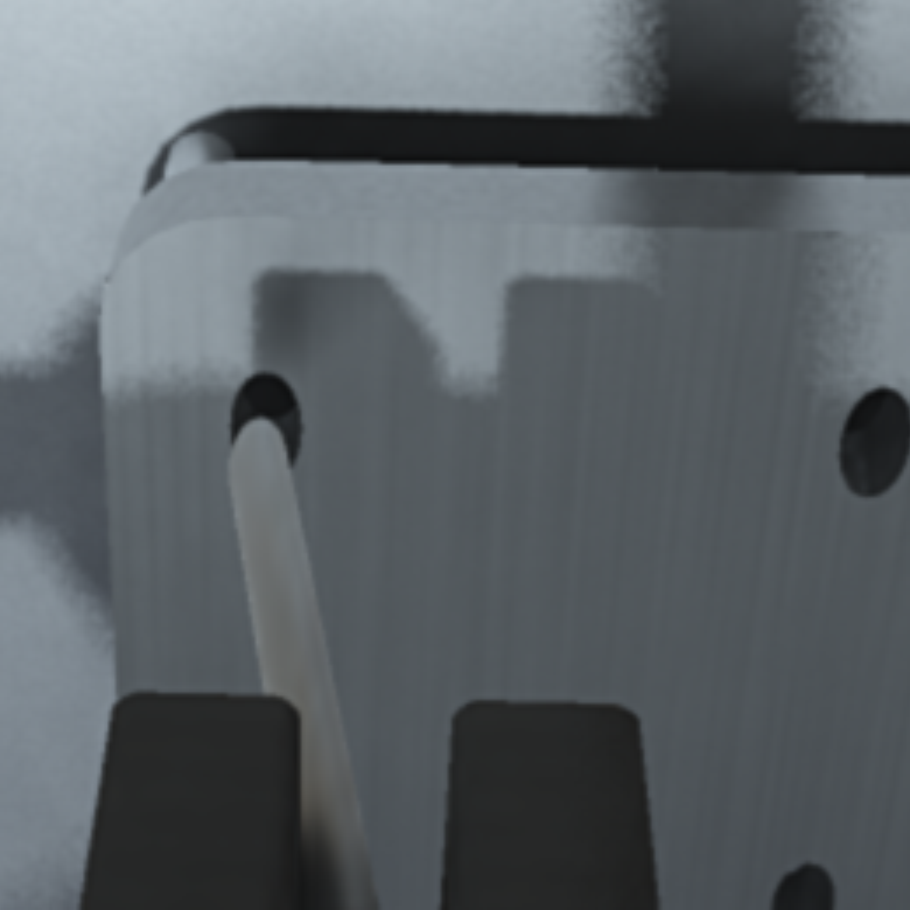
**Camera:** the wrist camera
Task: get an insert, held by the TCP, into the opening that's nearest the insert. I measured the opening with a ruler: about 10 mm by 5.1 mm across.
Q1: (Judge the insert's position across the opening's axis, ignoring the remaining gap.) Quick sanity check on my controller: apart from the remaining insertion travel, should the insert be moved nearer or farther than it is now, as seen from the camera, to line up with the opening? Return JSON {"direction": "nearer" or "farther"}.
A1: {"direction": "farther"}
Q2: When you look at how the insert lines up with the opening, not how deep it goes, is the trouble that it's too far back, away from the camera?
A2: No
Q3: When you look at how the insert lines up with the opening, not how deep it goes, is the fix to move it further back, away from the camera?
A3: Yes
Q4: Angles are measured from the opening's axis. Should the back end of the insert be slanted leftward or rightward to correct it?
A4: It should be slanted leftward.
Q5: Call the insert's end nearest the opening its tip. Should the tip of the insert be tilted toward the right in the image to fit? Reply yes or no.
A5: yes
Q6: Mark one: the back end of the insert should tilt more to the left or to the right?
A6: left
